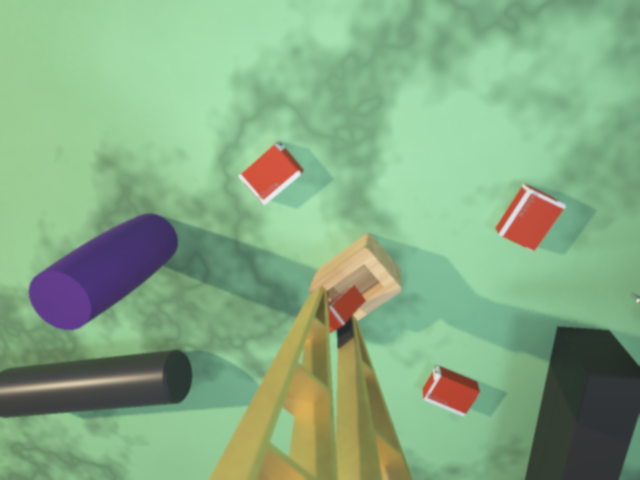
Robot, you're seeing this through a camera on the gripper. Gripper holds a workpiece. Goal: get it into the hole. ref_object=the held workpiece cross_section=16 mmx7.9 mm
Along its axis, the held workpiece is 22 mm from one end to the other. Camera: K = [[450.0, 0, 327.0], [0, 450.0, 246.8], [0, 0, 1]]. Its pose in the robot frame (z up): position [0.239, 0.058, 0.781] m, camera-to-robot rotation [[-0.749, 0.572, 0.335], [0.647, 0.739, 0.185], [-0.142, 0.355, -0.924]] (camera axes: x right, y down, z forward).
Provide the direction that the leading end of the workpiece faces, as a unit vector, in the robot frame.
[-0.24, 0.22, -0.94]
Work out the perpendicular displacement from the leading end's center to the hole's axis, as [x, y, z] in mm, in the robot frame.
[-2.2, 0.8, 0.0]
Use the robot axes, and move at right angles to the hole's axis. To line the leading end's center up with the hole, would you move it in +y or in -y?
+y
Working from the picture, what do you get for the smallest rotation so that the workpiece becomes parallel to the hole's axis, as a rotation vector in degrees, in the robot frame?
[-13, -14, 0]
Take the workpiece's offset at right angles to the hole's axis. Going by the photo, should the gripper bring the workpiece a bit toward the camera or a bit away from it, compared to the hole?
A bit toward the camera, 1.2 mm.
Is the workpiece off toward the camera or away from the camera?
away from the camera
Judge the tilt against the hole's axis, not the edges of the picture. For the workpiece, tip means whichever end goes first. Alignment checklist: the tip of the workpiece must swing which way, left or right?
left
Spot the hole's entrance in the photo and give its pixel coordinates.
(354, 290)
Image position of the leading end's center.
(346, 301)
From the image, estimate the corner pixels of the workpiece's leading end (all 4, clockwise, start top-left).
(329, 302), (354, 285), (365, 299), (339, 316)
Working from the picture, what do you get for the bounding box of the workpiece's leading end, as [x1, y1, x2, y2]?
[329, 285, 365, 316]
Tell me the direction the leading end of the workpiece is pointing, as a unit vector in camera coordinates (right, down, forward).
[0.46, -0.31, 0.83]
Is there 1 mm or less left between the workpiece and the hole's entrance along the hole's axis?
no
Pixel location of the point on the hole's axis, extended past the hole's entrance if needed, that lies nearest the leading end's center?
(352, 299)
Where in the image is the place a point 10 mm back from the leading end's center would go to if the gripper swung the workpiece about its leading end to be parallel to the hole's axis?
(344, 313)
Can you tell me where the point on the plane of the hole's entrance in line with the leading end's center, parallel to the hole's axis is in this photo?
(348, 291)
